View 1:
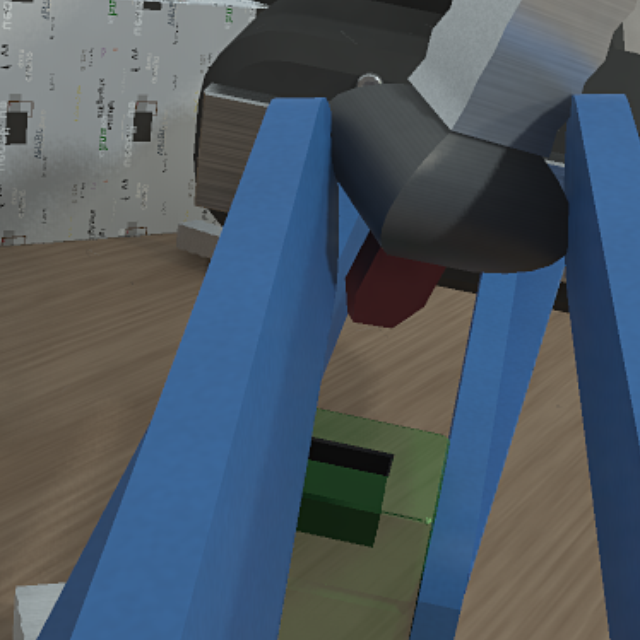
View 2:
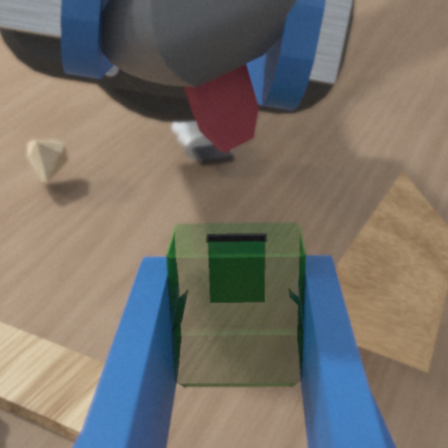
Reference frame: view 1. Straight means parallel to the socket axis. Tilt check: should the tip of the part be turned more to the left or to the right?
right

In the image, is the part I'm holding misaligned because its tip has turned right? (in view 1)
No

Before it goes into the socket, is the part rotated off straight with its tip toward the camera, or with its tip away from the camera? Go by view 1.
It's rotated with its tip toward the camera.

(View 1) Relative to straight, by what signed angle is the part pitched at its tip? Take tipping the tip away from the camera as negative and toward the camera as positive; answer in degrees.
+4°

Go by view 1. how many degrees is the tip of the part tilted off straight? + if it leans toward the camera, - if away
+4°

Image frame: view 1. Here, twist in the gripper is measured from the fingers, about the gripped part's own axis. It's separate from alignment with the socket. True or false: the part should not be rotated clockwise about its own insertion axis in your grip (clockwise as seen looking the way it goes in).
False

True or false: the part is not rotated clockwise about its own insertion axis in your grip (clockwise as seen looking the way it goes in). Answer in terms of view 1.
True

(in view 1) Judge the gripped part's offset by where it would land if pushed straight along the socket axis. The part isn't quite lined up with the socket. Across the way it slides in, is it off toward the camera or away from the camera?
away

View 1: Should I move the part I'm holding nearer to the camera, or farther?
I should move it nearer.

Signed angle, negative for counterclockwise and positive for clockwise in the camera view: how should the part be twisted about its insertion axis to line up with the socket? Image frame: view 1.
33°

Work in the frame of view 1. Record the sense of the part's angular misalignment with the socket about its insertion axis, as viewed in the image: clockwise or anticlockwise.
anticlockwise
